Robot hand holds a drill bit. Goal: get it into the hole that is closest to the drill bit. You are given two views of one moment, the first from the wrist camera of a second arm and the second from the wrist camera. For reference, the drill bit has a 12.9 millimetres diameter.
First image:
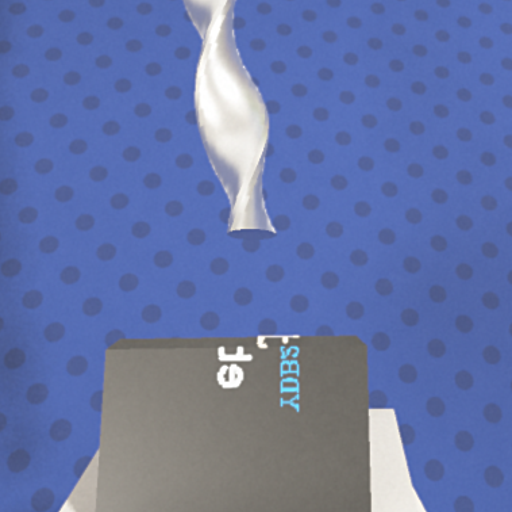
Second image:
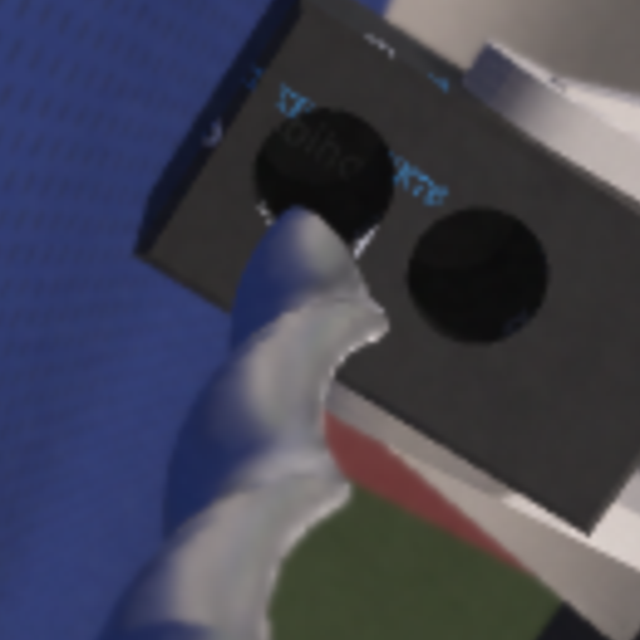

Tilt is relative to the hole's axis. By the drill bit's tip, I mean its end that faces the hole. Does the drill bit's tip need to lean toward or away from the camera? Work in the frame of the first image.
It needs to lean away from the camera.
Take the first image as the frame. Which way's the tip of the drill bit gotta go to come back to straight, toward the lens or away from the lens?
Away
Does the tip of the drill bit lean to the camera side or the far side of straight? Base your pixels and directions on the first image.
It leans to the camera side, by 3°.
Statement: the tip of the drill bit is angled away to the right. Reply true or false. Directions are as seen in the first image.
true
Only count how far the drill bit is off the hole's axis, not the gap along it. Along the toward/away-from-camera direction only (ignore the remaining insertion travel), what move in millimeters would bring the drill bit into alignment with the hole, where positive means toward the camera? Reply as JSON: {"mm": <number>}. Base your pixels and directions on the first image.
{"mm": -2.0}
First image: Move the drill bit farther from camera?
Yes
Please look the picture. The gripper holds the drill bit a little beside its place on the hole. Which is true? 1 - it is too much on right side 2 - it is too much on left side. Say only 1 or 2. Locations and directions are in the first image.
2
